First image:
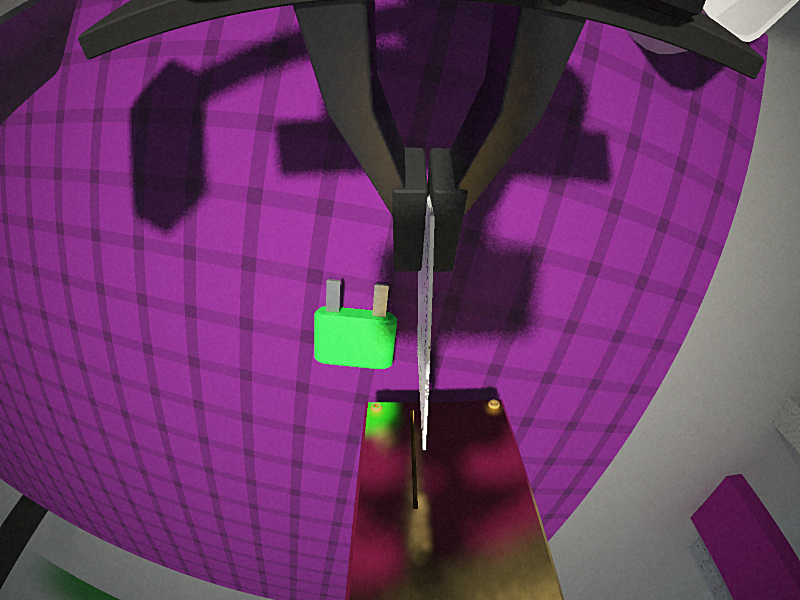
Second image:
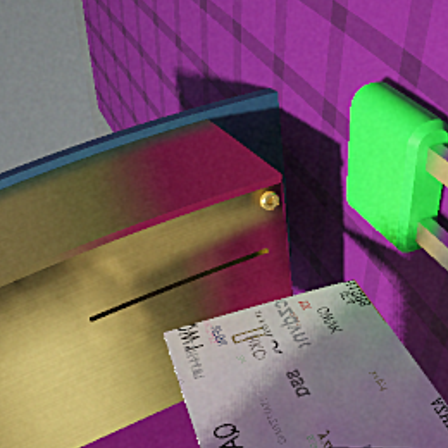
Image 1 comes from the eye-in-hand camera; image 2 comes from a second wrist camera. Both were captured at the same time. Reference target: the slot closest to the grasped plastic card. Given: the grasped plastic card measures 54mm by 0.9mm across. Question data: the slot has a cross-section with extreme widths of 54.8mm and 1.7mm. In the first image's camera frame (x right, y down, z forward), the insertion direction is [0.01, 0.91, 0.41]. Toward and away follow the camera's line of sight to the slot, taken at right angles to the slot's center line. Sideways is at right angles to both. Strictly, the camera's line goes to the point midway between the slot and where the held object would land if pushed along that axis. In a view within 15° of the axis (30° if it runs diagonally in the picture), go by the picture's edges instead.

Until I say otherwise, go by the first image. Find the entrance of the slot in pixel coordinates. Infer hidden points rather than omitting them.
(413, 453)
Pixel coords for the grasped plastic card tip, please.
(421, 394)
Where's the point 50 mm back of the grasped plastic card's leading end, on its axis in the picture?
(423, 289)
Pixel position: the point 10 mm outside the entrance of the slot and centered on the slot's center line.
(413, 436)
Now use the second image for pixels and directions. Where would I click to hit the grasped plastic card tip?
(261, 305)
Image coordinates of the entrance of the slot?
(181, 282)
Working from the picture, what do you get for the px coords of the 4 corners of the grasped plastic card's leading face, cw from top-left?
(168, 331), (349, 280), (349, 282), (169, 333)
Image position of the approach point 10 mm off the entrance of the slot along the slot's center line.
(194, 300)
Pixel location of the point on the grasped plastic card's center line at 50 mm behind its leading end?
(330, 435)
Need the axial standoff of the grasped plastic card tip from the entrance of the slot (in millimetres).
18.5 mm
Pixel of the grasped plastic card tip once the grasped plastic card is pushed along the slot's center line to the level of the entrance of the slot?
(232, 272)
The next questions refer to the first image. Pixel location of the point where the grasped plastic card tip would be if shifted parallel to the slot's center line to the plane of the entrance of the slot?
(420, 428)
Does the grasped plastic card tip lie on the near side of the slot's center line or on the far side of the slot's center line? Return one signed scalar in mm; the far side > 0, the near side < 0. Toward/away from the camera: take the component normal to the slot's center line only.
+15.5
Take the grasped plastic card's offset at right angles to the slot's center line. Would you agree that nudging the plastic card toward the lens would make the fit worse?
No
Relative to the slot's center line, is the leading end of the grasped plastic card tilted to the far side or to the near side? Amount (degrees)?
Far side, 10 degrees
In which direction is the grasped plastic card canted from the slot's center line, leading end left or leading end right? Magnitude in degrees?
0 degrees
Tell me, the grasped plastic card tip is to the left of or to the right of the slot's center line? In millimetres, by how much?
Right, 2.4 mm
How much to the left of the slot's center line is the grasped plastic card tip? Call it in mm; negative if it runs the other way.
-2.4
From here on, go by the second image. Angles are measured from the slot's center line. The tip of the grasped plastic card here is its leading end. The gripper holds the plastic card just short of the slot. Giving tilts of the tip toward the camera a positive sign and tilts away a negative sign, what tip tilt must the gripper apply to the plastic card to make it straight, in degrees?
+4°
